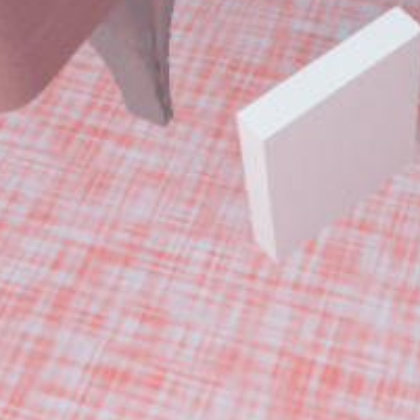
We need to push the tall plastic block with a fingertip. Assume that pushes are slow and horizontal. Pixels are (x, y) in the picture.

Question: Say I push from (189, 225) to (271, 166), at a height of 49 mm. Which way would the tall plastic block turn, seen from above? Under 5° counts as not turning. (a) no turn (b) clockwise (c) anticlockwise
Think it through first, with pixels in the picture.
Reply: In the picture, it goes mostly right.
The center of mass is at (334, 139). Projected to the push's height, it's at (334, 121).
The push's line passes through the center of mass.
Pushing right, through the center of mass, slides it with almost no turn.
Answer: a
